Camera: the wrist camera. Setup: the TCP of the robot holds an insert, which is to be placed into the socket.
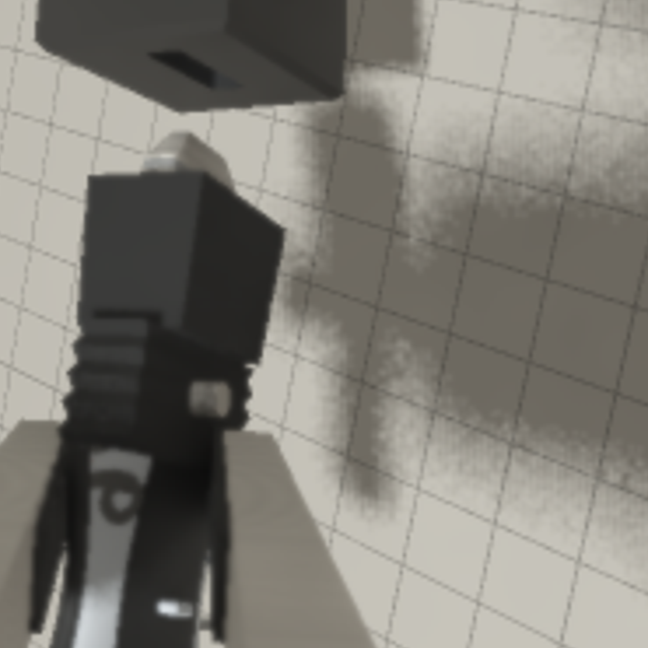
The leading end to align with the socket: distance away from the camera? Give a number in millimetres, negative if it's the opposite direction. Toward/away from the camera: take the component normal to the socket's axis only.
-1.6

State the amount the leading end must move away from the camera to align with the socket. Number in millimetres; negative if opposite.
-1.6

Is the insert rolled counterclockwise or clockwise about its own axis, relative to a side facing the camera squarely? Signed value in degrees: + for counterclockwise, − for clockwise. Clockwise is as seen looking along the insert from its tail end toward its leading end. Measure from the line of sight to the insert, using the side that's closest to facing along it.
+30.9

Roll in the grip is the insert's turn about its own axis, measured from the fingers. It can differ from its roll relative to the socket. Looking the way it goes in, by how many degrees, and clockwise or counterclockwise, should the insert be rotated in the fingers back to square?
It should be rotated 29.6° clockwise back to square.

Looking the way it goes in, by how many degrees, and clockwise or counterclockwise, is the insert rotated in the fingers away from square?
It's rotated 29.6° counterclockwise away from square.

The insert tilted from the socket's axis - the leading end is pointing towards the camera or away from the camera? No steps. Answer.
away

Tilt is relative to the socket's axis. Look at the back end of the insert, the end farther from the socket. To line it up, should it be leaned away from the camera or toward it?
Away

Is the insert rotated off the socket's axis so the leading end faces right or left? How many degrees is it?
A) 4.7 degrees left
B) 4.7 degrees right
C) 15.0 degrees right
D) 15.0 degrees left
B

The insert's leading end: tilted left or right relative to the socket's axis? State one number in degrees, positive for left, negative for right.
-4.7
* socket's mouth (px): (197, 71)
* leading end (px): (198, 145)
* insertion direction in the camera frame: [0.05, -0.96, 0.27]
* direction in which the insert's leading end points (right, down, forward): [0.13, -0.91, 0.39]
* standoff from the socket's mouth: 11.4 mm
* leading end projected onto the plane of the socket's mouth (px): (202, 74)
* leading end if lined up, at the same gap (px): (193, 143)
